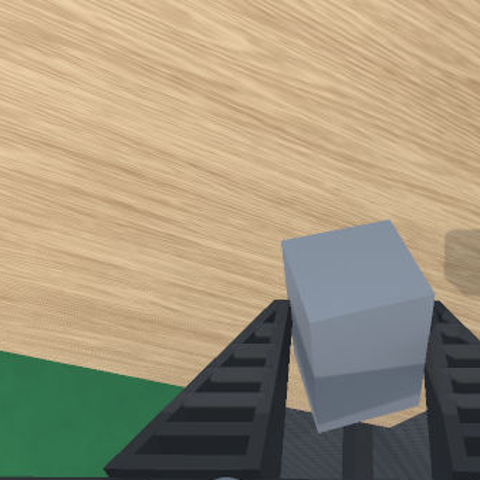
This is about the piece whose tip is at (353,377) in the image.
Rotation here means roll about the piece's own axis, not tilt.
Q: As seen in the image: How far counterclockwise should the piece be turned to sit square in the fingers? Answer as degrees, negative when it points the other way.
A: -18
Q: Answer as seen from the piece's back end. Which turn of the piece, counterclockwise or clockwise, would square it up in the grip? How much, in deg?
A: Clockwise, 18°
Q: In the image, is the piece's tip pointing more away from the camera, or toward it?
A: Away
